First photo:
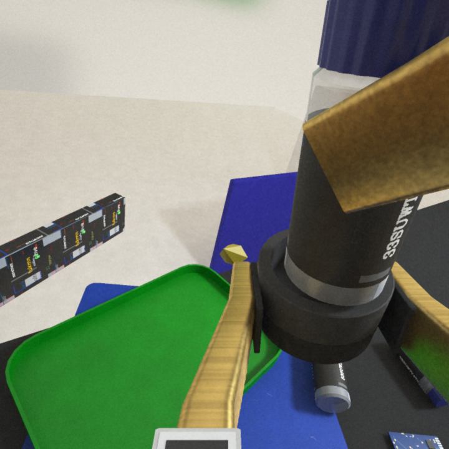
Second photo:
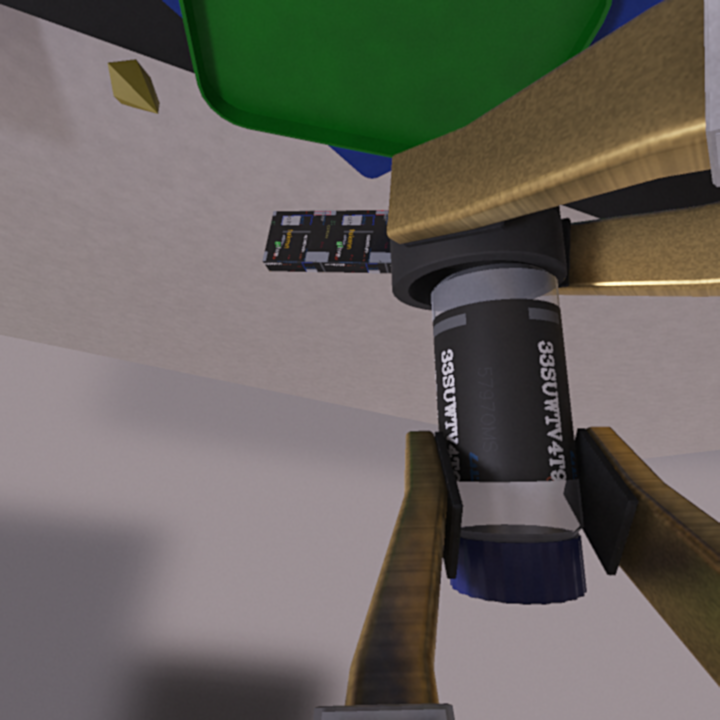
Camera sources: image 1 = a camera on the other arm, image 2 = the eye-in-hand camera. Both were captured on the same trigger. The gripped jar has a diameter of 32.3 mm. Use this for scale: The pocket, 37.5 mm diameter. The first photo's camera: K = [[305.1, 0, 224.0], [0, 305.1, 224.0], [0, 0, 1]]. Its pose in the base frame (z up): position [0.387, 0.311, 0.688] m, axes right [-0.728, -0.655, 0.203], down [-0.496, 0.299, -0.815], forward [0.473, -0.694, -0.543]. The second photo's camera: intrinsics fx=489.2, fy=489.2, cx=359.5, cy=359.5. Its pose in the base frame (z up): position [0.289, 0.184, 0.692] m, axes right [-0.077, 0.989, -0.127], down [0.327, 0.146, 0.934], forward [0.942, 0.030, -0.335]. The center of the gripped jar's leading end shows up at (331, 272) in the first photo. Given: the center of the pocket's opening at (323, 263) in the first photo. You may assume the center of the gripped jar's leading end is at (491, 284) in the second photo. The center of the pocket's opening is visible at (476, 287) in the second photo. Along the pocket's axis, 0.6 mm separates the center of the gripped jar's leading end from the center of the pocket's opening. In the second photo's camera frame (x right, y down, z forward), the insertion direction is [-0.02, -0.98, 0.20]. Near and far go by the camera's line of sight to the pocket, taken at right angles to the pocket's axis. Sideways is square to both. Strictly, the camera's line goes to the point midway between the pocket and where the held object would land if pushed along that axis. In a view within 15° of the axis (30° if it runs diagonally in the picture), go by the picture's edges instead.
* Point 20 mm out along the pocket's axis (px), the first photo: (335, 217)
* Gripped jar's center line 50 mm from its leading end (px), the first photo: (371, 125)
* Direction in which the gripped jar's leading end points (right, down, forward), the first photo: [0.00, 0.82, 0.58]
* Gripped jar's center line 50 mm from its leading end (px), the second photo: (507, 476)
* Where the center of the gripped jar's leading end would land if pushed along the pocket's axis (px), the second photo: (491, 281)
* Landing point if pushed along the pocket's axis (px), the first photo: (330, 273)
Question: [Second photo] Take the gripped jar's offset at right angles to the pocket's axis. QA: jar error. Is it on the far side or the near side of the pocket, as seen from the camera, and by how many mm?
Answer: Near side, 3.0 mm
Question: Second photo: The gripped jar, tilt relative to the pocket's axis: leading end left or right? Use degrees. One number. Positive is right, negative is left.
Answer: 0.1
